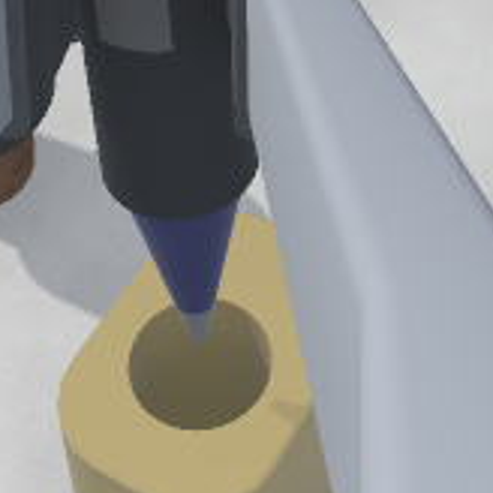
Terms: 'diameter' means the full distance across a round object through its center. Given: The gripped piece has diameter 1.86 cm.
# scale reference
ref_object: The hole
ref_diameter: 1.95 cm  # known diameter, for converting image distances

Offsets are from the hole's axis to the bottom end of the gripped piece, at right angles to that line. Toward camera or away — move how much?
0.9 mm away from the camera.
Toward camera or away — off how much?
0.9 mm toward the camera.
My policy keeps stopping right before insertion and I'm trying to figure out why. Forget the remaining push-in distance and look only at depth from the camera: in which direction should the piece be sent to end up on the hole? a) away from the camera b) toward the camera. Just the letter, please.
a
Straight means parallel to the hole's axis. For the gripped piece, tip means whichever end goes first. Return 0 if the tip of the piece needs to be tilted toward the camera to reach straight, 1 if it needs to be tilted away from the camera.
1
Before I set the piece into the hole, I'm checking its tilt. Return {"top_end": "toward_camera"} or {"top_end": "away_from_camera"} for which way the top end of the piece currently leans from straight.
{"top_end": "away_from_camera"}
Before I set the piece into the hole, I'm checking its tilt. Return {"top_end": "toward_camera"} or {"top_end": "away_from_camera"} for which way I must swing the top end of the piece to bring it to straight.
{"top_end": "toward_camera"}
